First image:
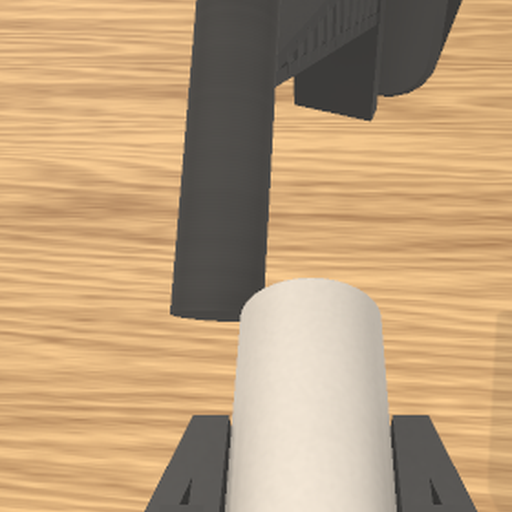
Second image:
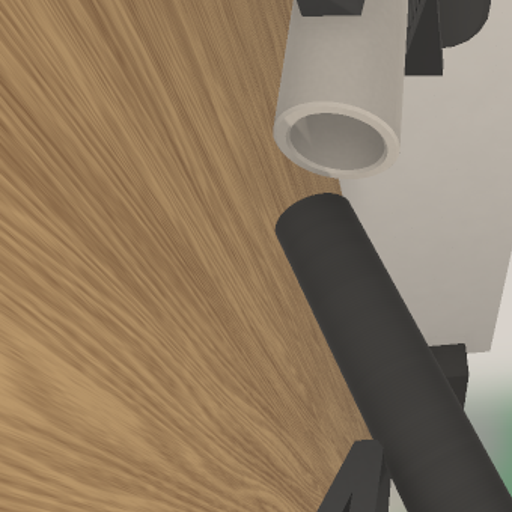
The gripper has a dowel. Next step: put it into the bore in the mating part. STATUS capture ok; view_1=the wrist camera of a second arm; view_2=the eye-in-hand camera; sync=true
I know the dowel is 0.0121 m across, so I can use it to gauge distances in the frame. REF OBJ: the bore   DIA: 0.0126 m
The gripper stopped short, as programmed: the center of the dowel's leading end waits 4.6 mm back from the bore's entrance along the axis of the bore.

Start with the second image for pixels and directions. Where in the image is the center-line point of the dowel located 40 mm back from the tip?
[433, 453]
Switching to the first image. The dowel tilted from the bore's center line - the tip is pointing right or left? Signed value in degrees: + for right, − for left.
0
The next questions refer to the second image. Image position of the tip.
[314, 220]
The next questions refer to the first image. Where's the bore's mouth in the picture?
[310, 319]
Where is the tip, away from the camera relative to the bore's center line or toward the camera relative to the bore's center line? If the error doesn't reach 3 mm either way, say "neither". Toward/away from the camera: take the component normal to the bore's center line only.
away
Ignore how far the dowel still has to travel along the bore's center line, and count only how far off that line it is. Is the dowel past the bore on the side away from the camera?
Yes
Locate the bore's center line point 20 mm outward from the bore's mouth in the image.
[310, 200]
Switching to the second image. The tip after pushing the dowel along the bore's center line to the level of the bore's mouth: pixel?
[317, 194]
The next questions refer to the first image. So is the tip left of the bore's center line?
yes
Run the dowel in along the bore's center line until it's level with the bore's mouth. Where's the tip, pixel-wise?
[213, 346]
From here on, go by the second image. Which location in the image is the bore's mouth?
[337, 146]
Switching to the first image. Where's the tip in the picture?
[216, 316]
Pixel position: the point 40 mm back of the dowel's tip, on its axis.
[236, 37]
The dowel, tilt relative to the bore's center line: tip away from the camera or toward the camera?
away
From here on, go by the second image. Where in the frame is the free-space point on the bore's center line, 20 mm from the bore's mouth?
[323, 280]
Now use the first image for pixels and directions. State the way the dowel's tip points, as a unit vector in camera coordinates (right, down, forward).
[-0.04, 0.97, -0.22]
